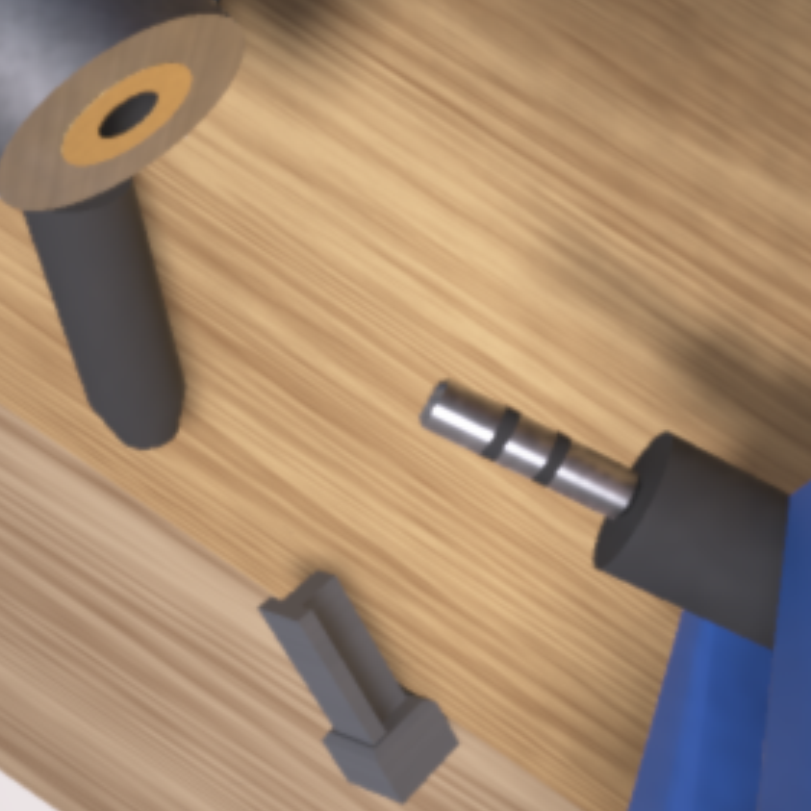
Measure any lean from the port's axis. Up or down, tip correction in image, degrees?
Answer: Up 18.0°
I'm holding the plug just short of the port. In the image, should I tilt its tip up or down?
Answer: Up
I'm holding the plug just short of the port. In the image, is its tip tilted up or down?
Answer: Down
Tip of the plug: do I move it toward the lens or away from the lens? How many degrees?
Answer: Away from the lens, 10.6°
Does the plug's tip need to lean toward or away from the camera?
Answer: It needs to lean away from the camera.
